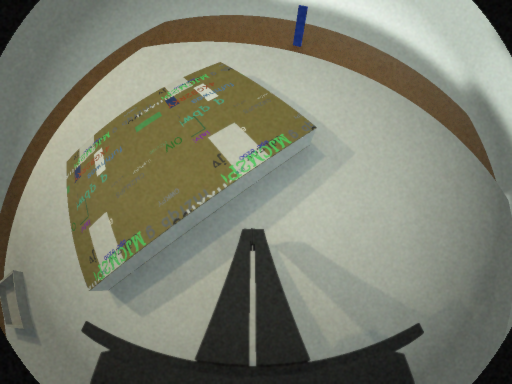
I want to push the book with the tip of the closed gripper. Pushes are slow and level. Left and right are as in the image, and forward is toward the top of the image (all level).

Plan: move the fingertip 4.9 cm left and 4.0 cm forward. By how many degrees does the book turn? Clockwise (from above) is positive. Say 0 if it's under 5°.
0
